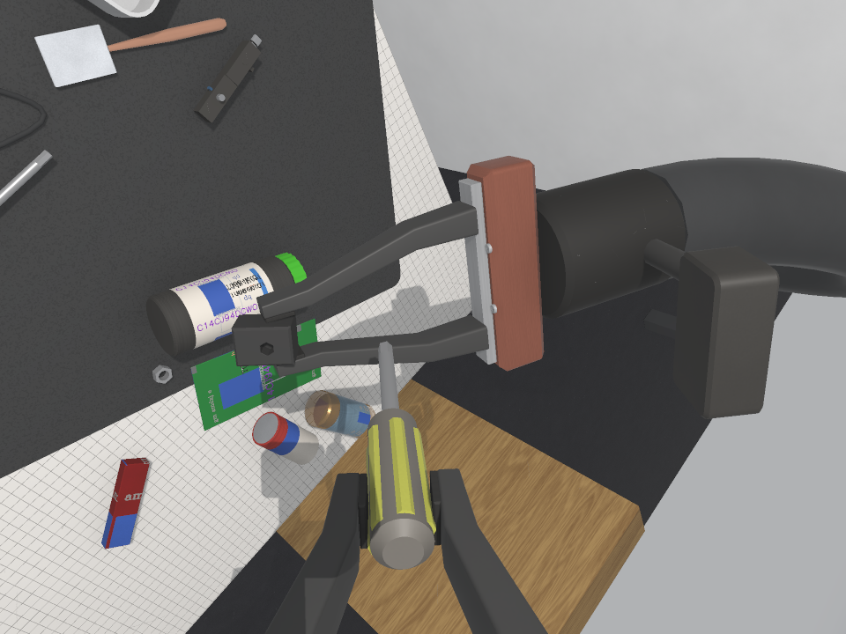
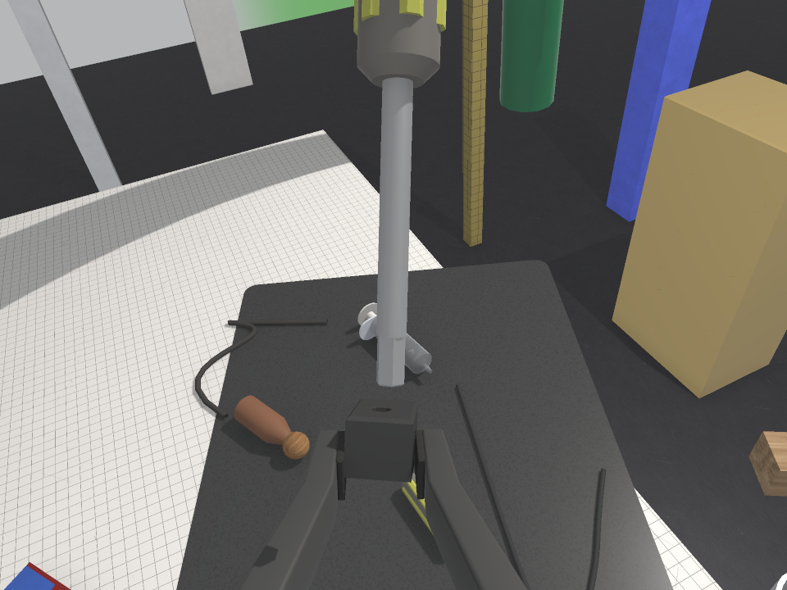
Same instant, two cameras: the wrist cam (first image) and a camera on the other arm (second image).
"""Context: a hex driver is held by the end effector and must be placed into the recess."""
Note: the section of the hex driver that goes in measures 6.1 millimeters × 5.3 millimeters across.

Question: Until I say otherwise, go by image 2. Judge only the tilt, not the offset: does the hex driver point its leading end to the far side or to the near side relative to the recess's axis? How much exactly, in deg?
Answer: 2° to the far side
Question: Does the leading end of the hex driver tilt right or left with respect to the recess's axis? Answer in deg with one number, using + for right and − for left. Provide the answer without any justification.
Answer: +1
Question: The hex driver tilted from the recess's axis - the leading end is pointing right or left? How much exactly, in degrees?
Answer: 1° right
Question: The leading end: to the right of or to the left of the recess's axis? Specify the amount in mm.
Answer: 2.0 mm right
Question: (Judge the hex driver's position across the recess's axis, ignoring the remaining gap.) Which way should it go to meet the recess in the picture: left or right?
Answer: Left
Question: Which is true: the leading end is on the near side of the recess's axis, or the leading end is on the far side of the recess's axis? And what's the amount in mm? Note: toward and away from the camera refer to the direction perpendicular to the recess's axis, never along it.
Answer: 54.3 mm to the near side
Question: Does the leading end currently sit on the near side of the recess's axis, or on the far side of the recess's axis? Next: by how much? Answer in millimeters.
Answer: 54.3 mm to the near side
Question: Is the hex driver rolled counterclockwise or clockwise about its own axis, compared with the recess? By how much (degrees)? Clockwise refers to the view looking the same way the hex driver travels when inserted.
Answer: 16° clockwise
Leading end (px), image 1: (385, 347)
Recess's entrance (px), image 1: (266, 349)
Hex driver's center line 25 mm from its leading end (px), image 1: (387, 374)
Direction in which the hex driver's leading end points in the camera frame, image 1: [-0.09, -0.37, 0.92]
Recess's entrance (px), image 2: (380, 409)
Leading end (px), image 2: (390, 384)
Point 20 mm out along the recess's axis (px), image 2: (383, 342)
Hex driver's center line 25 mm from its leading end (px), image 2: (393, 262)
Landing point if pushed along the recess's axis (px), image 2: (386, 470)
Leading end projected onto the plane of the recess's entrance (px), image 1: (385, 330)
